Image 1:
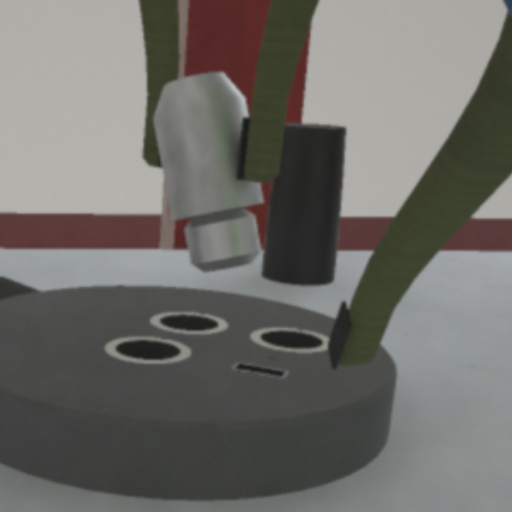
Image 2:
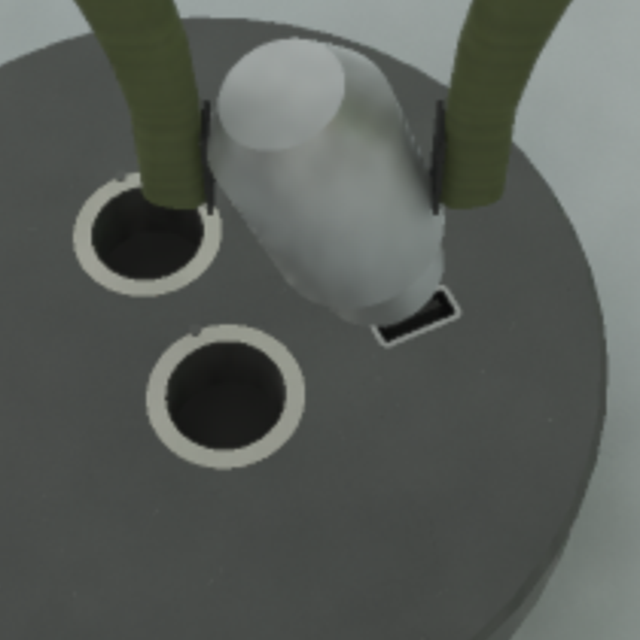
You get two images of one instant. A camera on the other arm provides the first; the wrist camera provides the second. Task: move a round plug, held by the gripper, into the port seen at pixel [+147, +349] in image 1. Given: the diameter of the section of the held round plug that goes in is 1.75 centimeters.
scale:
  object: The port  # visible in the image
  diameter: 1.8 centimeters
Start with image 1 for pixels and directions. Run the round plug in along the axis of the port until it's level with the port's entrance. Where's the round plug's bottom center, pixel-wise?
(219,369)
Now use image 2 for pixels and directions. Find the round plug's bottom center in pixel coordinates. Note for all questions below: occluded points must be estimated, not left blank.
(384,275)
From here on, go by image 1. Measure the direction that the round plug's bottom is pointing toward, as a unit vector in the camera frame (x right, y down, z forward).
[0.19, 0.98, 0.09]
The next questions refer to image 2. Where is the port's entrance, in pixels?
(225,394)
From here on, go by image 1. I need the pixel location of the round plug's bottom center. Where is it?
(227,267)
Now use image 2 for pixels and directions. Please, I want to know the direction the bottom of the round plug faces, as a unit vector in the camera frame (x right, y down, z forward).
[0.28, 0.51, 0.81]
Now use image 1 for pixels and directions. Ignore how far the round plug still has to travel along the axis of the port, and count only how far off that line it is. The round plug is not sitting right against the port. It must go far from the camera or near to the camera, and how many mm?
Far from the camera, by 12.7 mm.
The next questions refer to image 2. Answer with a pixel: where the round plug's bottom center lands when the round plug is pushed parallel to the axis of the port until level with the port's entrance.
(376,366)
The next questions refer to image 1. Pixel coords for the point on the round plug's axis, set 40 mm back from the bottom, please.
(198,106)
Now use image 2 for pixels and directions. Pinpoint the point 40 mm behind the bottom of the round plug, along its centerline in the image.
(297,123)
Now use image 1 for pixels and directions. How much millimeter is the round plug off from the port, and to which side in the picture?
19.1 mm to the right
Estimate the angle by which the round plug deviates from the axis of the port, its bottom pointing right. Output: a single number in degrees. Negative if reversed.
+14
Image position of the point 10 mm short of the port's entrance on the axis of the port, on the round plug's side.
(149,314)
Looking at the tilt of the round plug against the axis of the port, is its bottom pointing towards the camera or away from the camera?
Towards
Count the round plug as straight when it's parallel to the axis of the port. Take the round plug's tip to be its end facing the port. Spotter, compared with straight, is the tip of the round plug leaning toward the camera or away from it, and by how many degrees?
Toward the camera, 10°
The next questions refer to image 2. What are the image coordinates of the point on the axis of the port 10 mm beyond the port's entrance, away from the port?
(223,363)
